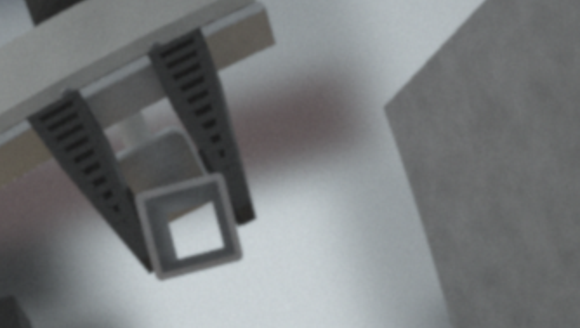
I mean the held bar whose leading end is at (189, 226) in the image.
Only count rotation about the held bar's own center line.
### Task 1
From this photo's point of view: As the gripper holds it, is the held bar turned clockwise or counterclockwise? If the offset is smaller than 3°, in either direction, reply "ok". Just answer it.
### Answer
clockwise

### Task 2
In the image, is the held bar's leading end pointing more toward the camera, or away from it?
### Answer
toward

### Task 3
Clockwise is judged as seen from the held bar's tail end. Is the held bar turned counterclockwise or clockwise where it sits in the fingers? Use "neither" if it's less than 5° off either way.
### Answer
counterclockwise
